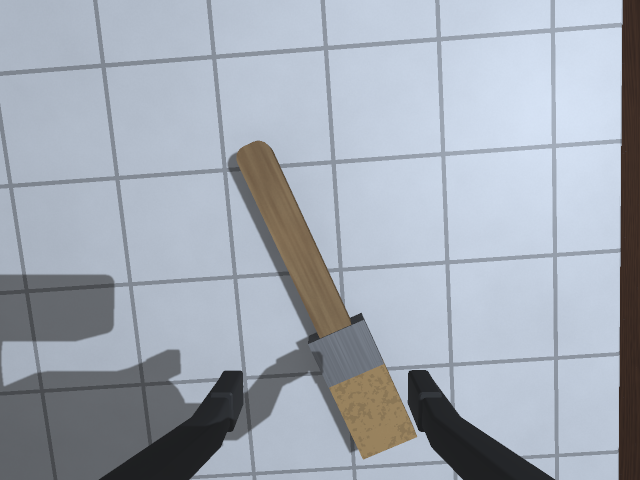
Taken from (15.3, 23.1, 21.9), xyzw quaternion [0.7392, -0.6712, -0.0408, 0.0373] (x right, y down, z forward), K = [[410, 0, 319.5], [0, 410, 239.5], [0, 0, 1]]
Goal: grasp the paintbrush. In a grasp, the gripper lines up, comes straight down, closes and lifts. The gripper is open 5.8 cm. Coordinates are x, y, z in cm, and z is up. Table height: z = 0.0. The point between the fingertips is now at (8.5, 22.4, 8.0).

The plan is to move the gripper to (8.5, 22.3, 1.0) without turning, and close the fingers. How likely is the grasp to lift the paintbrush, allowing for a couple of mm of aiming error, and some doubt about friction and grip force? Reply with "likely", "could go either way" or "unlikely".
could go either way

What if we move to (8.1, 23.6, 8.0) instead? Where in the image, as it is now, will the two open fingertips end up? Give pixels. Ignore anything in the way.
(208, 395) and (372, 395)

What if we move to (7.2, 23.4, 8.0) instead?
(214, 422) and (377, 422)

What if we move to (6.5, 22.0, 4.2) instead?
(266, 392) and (395, 392)
